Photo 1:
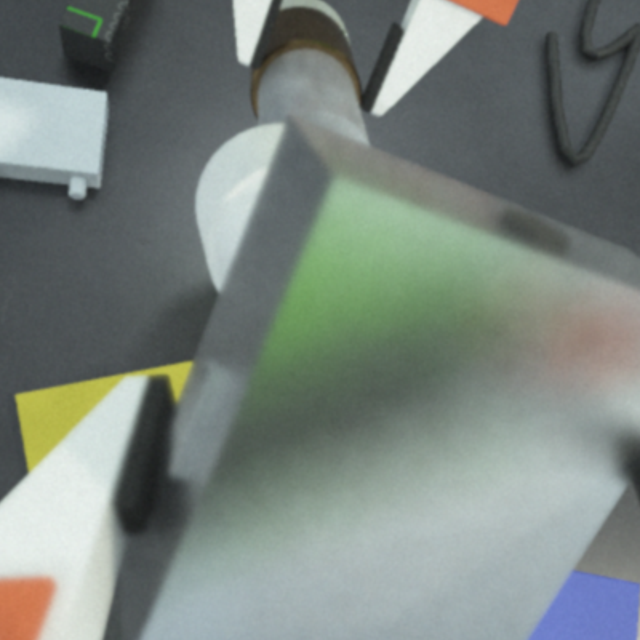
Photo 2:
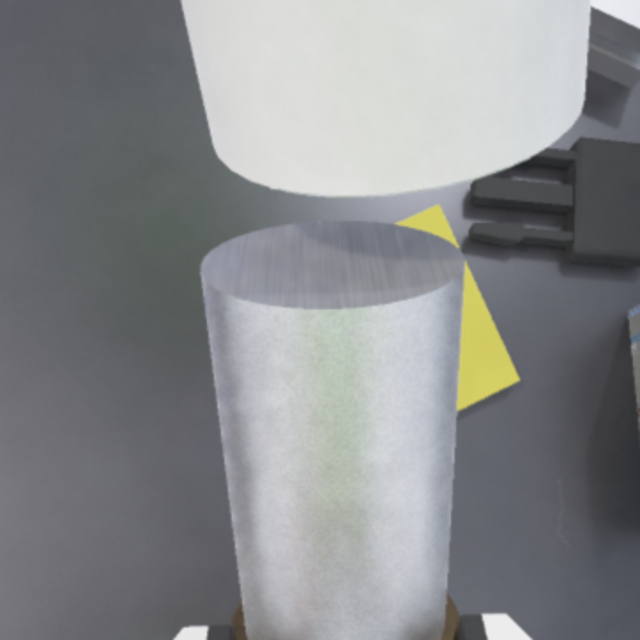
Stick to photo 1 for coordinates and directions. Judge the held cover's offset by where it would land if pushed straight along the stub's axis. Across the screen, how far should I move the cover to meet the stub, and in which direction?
7 mm to the right
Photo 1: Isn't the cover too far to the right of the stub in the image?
No
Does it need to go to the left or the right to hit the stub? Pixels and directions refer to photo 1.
right
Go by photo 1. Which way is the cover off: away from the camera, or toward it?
away
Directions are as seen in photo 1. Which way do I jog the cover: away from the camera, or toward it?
toward
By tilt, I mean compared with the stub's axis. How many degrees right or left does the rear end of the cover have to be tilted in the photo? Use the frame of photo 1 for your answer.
9° left.
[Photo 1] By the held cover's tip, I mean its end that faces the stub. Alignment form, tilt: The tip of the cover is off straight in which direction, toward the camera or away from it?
The tip is off straight by 6° away from the camera.
